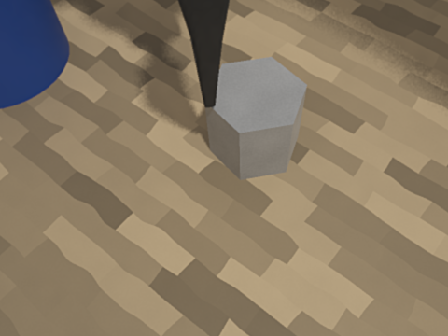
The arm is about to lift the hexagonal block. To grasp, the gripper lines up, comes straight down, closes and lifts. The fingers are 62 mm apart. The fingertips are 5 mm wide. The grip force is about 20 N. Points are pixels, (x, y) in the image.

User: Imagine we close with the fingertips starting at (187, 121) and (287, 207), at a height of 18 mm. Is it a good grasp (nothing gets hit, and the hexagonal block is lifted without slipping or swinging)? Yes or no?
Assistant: No
